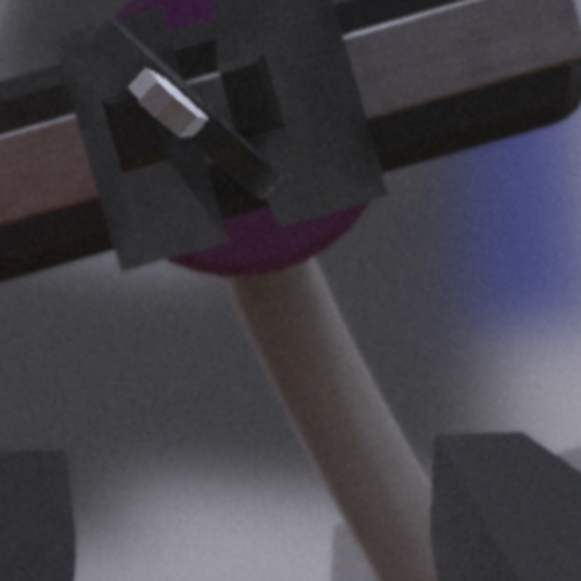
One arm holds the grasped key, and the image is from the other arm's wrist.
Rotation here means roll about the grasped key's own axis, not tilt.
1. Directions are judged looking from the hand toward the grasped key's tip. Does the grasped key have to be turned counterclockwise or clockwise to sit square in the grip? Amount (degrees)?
Counterclockwise, 31°
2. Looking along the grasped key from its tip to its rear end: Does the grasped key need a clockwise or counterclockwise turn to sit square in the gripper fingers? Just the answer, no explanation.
Clockwise
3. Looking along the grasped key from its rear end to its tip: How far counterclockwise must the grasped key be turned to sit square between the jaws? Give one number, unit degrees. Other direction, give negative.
31
